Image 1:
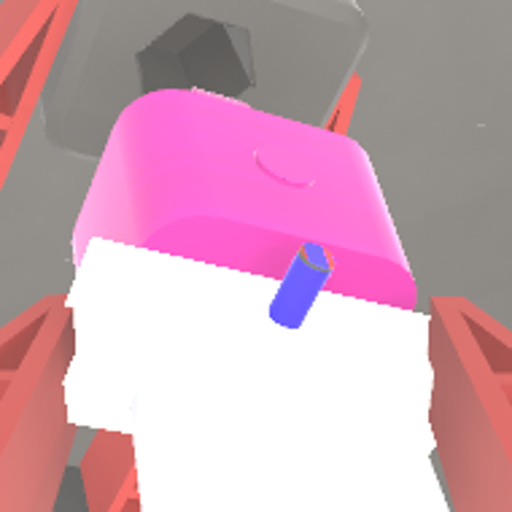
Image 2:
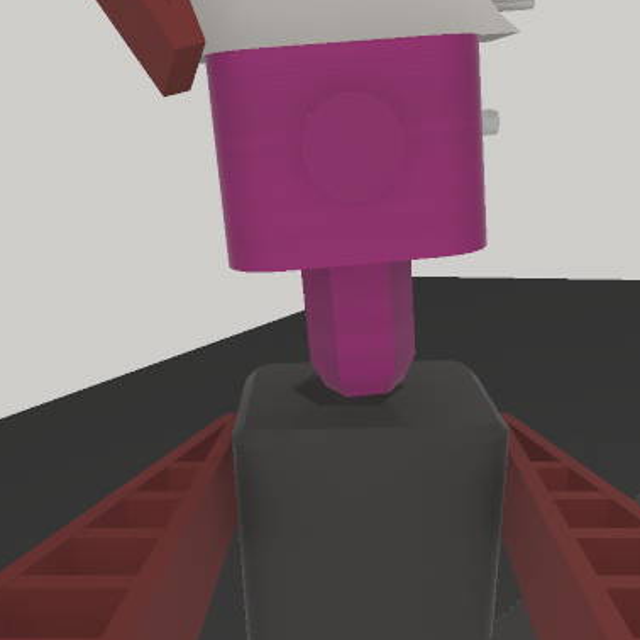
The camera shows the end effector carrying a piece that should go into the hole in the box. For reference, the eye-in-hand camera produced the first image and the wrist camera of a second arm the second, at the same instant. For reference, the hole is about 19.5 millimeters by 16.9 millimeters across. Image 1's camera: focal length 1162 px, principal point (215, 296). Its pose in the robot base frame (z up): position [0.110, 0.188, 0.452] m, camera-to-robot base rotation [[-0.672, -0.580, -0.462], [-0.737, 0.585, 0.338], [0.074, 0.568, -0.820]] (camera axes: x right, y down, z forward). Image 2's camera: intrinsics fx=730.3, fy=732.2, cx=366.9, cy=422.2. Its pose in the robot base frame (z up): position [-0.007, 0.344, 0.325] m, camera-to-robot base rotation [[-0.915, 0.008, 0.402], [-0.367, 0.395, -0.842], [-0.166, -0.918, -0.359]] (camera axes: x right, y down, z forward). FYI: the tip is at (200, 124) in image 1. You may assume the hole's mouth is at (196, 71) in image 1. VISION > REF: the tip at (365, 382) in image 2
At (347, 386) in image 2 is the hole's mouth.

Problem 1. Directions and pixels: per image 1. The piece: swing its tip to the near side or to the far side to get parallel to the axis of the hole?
Near side
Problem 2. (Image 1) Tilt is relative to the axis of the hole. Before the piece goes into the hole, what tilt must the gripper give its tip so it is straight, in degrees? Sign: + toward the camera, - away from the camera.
+2°
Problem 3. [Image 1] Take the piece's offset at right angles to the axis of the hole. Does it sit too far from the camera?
Yes.
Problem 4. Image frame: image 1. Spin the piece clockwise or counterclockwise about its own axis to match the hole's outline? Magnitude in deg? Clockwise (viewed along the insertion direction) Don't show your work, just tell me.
1° clockwise
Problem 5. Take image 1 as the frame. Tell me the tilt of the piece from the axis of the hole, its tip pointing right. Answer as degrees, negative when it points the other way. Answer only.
4
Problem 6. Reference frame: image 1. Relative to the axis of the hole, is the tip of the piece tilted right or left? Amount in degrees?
4° right
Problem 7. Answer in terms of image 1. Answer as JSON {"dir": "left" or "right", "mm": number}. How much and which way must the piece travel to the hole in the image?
{"dir": "right", "mm": 2.5}
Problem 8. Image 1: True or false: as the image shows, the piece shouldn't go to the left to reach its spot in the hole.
True
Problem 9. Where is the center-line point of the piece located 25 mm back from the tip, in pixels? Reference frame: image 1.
(223, 216)
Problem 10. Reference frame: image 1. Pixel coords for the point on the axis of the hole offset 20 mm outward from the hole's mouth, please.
(224, 140)
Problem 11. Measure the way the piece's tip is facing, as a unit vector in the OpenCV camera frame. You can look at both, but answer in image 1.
[-0.14, -0.63, 0.76]
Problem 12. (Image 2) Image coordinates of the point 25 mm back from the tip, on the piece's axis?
(353, 233)
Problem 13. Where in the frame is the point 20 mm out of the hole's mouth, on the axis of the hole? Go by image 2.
(346, 276)
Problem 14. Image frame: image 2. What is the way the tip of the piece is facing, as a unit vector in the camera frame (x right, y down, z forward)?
[0.07, 0.91, 0.41]
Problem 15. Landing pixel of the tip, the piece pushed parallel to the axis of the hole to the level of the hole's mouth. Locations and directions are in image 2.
(365, 400)
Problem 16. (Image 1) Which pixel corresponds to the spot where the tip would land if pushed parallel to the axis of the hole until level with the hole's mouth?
(196, 113)
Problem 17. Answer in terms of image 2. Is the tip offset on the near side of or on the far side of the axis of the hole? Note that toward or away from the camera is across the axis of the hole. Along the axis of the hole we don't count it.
Near side
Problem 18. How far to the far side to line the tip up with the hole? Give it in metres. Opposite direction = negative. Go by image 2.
0.0068
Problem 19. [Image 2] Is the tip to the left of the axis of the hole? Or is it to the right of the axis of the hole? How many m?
0.0031 m right
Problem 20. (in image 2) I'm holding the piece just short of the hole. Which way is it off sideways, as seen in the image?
Right.
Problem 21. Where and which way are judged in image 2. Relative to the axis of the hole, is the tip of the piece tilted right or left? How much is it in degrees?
4° right
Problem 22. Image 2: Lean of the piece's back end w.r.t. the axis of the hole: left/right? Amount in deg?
4° left
